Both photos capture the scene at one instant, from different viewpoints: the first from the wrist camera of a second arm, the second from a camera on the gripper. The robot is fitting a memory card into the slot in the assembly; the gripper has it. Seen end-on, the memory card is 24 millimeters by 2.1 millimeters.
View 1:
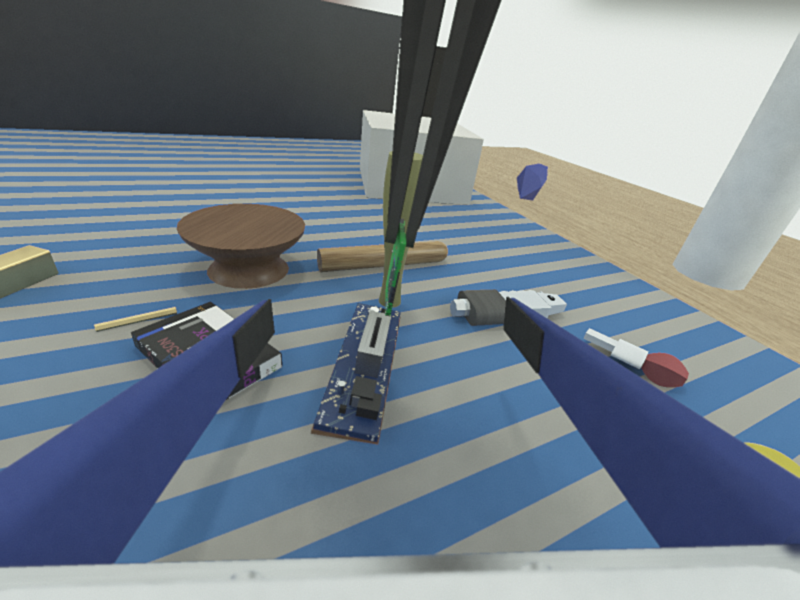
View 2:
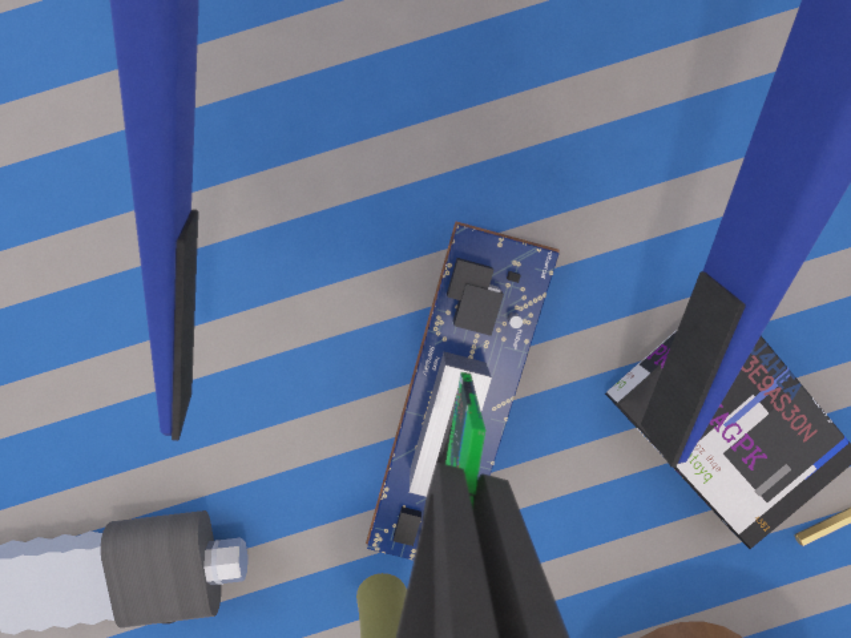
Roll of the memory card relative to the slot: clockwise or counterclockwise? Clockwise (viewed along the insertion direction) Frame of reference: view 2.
counterclockwise

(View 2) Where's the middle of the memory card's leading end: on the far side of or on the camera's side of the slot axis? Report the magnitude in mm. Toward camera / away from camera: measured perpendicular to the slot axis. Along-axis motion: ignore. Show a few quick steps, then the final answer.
View 2: leading end at (456, 429), slot at (449, 435)
View 1: leading end at (387, 299), slot at (375, 331)
Let g be the gap along the axis, d the offset away from view 2's camera, and s the offset to the right in view 2
s ≈ 1.6 mm
In view 2 it looks -1.1 mm out along the axis: 0.36 g + 0.93 d - 0.01 s = -1.1
In view 1 it looks 14.1 mm out along the axis: 0.79 g + 0.57 d - 0.21 s = 14.1
Solving: g = 26.5 mm, d = -11.4 mm
Final answer: 11.4 mm to the camera's side

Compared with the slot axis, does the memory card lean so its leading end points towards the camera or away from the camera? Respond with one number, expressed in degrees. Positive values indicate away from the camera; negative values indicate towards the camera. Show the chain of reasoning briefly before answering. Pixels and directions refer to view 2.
Leading end at (456, 429)
10 mm back along its center line: (459, 448)
If it were straight, that would be at (459, 448)
The difference has a component of 0.0 px towards the camera
At about 5.09 px/mm, that's 0.0 / 5.09 = 0.0 mm
Its tail end leans asin(0.0 / 10) = 0° that way
Final answer: 0

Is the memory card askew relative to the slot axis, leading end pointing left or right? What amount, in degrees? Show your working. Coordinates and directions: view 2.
Leading end at (456, 429)
10 mm back along its center line: (459, 448)
If it were straight, that would be at (459, 448)
The difference has a component of 0.0 px right
At about 5.4 px/mm, that's 0.0 / 5.4 = 0.0 mm
Its tail end leans asin(0.0 / 10) = 0° that way
Final answer: 0 degrees

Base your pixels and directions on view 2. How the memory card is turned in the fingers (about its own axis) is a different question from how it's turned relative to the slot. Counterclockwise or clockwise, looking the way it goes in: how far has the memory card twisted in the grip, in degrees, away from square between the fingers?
counterclockwise, 7 degrees

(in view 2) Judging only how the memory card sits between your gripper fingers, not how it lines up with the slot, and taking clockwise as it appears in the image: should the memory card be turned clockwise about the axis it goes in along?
Yes
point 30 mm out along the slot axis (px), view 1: (386, 278)
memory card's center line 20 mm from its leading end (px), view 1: (396, 258)
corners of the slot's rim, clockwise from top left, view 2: (458, 386), (469, 389), (441, 483), (430, 480)
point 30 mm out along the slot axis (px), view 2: (455, 491)
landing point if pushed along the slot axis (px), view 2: (451, 390)
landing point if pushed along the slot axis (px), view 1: (378, 347)
